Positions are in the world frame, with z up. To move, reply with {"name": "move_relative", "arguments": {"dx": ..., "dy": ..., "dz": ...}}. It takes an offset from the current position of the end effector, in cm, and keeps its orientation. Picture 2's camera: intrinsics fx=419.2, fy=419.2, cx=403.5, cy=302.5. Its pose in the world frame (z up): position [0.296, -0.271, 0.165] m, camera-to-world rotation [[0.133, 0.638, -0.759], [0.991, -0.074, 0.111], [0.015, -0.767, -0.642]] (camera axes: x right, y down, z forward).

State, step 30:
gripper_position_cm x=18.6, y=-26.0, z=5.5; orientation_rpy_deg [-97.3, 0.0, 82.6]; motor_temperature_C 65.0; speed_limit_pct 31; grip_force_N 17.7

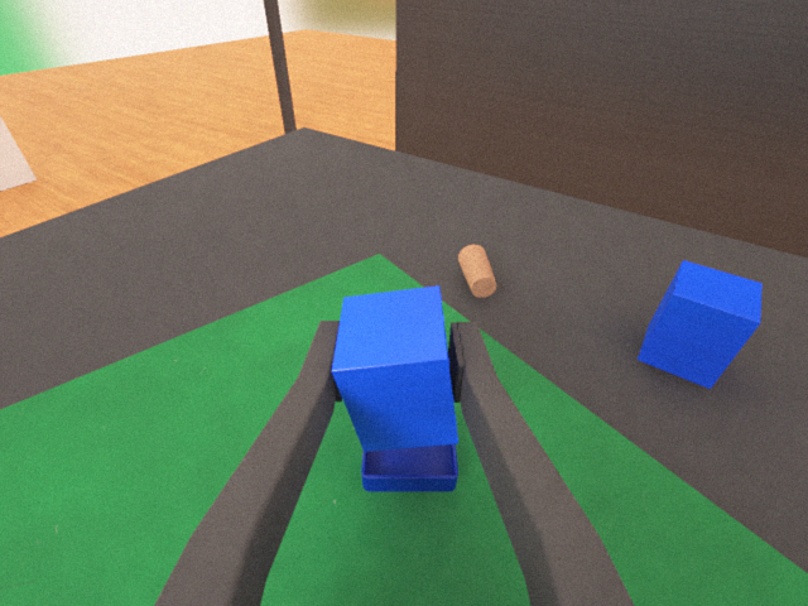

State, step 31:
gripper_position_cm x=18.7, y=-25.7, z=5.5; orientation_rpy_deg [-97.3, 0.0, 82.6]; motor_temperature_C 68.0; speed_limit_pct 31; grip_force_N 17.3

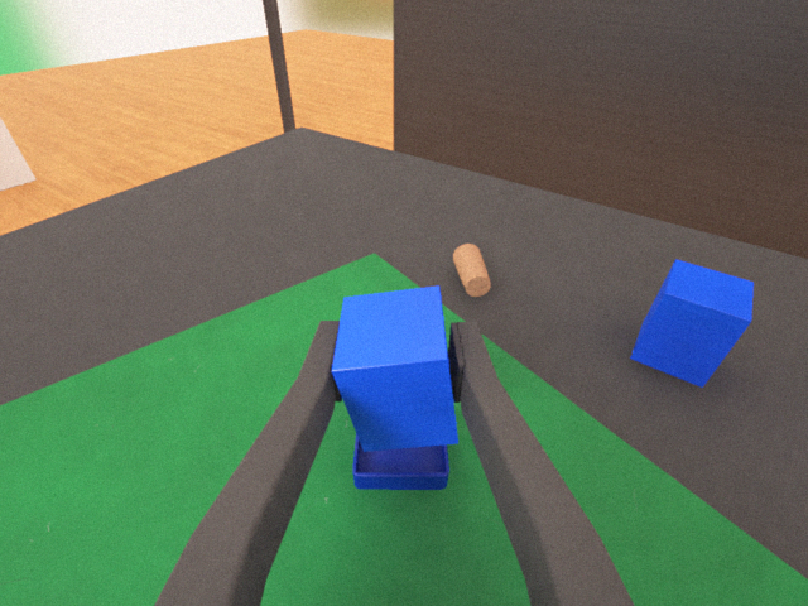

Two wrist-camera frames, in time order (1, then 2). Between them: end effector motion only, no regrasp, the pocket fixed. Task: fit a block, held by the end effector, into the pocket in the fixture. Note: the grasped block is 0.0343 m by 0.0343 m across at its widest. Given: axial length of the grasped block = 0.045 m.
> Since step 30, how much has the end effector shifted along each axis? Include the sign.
x=0.1, y=0.3, z=0.0
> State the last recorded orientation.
[-97.3, 0.0, 82.6]
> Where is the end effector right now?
x=18.7, y=-25.7, z=5.5
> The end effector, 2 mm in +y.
{"name": "move_relative", "arguments": {"dx": 0.0, "dy": 0.2, "dz": 0.0}}
